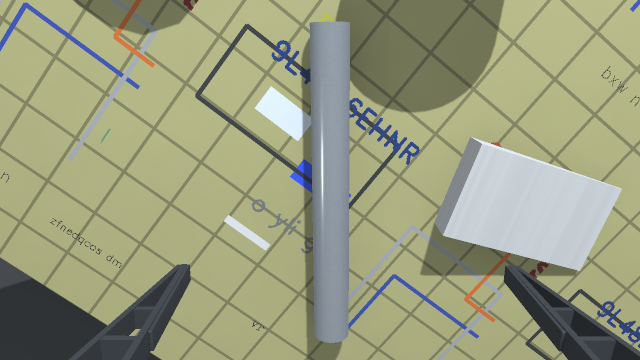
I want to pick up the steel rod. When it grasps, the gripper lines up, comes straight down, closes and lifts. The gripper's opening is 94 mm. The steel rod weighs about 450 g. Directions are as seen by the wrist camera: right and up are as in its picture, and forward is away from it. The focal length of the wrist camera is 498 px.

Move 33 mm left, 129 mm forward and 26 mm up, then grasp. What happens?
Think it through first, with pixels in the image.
Open fingertips: [191, 182] and [360, 183]
Their height above the table: 7 mm
Way in: clear.
The fingers overlap it by 14 mm from their tips.
Width at the pads: 19 mm
Once gripped, the pads press on it head-on.
Weight: about 450 g
Center of mass: [330, 190], 3 mm horizontally from the middle of where it's gripped
The pads can hold that.
Answer: It's held firmly, and lifts cleanly.
